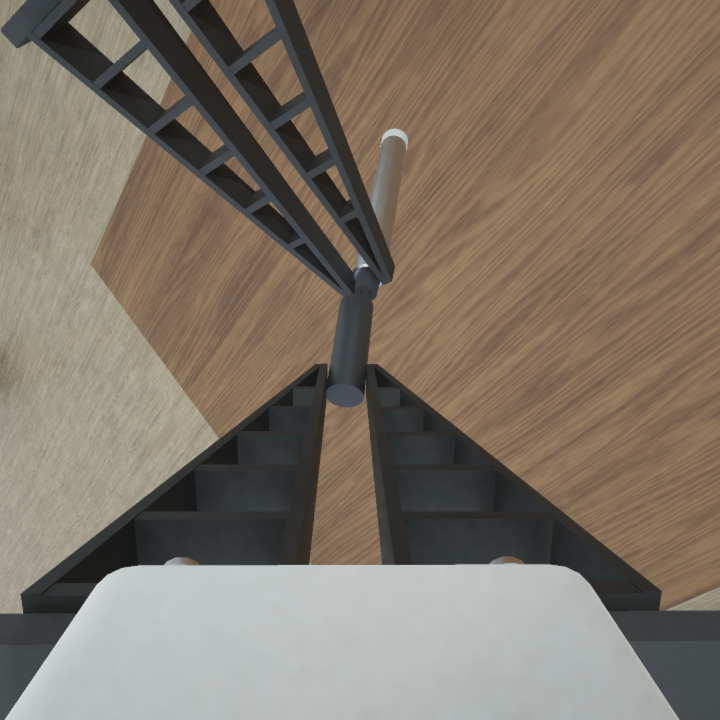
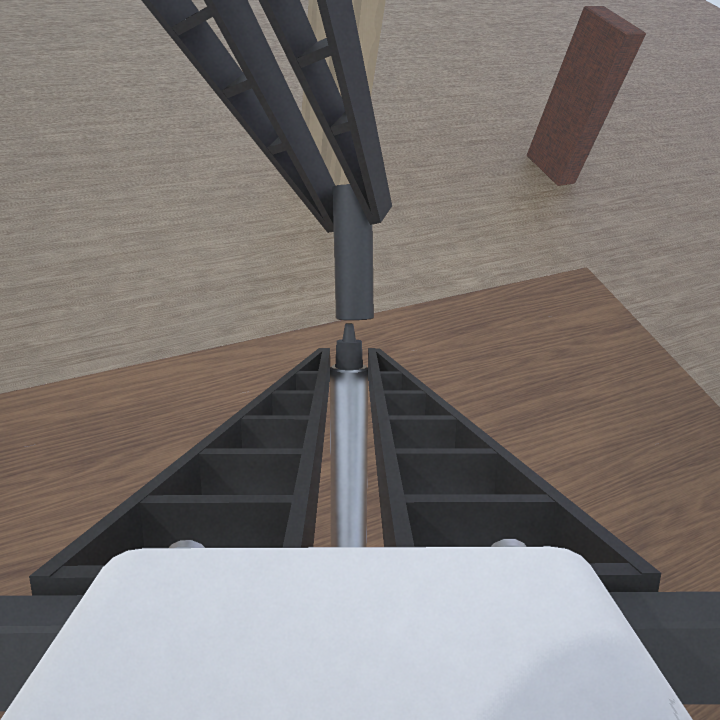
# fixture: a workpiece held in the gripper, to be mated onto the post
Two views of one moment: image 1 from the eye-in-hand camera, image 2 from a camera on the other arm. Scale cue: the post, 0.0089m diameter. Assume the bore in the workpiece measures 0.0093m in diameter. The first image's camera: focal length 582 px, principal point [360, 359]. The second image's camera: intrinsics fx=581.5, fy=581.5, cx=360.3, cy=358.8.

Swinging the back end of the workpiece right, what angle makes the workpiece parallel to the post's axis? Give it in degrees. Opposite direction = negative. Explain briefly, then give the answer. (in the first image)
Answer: Leading end at [356, 305]
30 mm back along its center line: [347, 371]
If it were straight, that would be at [343, 369]
The difference has a component of 4.5 px right
At about 3.16 px/mm, that's 4.5 / 3.16 = 1.4 mm
Its back end leans asin(1.4 / 30) = 3° that way, so its leading end points left
Answer: -3
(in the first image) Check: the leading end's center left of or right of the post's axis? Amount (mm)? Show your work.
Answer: Leading end at [356, 305], post at [363, 303]
Gap along the axis ≈ 1.8 mm
Pushed straight on, it lands at [357, 302]
Its miss has a component of 6.7 px left
Scale that way ≈ 2.84 px/mm
Offset = 6.7 / 2.84 = 2.4 mm
Answer: Left, 2.4 mm
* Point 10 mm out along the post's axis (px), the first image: [360, 323]
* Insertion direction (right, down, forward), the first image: [0.13, -0.74, 0.66]
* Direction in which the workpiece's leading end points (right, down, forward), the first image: [0.09, -0.76, 0.64]
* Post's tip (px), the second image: [349, 323]
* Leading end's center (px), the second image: [354, 318]
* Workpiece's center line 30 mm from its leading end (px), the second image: [353, 219]
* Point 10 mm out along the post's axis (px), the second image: [349, 291]
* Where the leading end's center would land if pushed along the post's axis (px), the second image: [354, 324]
